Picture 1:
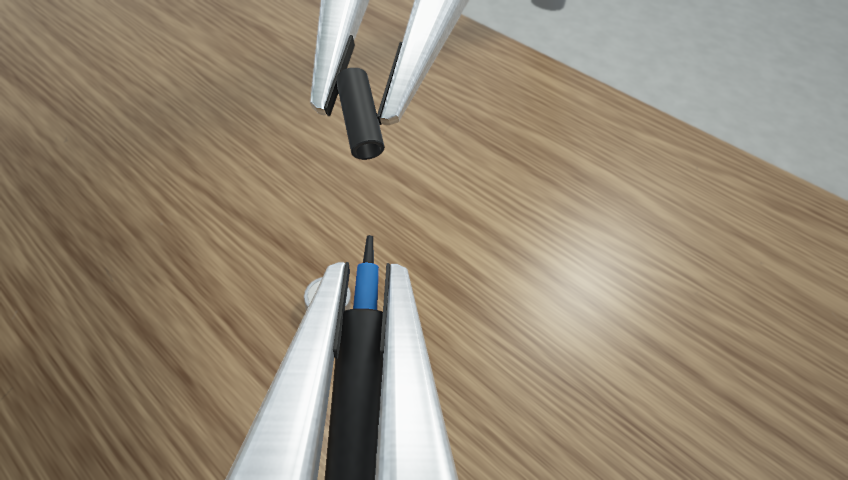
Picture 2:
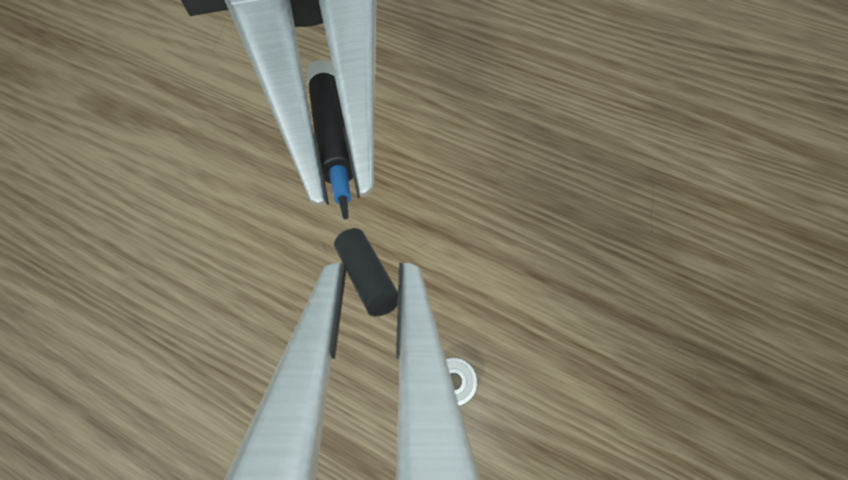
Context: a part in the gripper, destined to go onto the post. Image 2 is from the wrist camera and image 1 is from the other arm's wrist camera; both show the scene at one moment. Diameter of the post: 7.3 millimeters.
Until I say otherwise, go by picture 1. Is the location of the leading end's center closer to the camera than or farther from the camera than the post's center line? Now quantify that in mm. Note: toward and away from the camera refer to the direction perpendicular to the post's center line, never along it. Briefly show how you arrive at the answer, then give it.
Picture 1: leading end at (368, 150), post at (370, 236)
Picture 2: leading end at (349, 240), post at (345, 217)
Let g be the gap along the axis, d the offset away from picture 1's camera, and s the offset to the right in picture 1
s ≈ -2.4 mm
In picture 1 it looks 26.2 mm out along the axis: 0.91 g - 0.42 d = 26.2
In picture 2 it looks 7.2 mm out along the axis: 0.73 g + 0.67 d + 0.12 s = 7.2
Solving: g = 22.6 mm, d = -13.4 mm
So: 13.4 mm closer

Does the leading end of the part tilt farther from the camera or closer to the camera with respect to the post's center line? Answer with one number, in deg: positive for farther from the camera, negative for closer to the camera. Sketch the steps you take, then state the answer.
Leading end at (368, 150)
20 mm back along its center line: (356, 98)
If it were straight, that would be at (372, 99)
The difference has a component of 0.7 px closer to the camera
At about 2.07 px/mm, that's 0.7 / 2.07 = 0.3 mm
Its back end leans asin(0.3 / 20) = 1° that way, so its leading end points farther from the camera
So: 1

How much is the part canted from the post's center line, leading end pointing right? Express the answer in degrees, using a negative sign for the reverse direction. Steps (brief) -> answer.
Leading end at (368, 150)
20 mm back along its center line: (356, 98)
If it were straight, that would be at (372, 99)
The difference has a component of 15.5 px left
At about 3.13 px/mm, that's 15.5 / 3.13 = 5.0 mm
Its back end leans asin(5.0 / 20) = 14° that way, so its leading end points right
So: 14

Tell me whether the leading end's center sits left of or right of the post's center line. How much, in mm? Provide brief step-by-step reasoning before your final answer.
Leading end at (368, 150), post at (370, 236)
Gap along the axis ≈ 22.6 mm
Pushed straight on, it lands at (363, 216)
Its miss has a component of 8.2 px left
Scale that way ≈ 3.35 px/mm
Offset = 8.2 / 3.35 = 2.4 mm
So: 2.4 mm left
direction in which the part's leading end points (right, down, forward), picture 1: [0.23, 0.90, -0.36]
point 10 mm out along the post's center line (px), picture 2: (349, 237)
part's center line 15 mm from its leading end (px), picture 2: (366, 272)
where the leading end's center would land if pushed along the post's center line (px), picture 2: (341, 191)
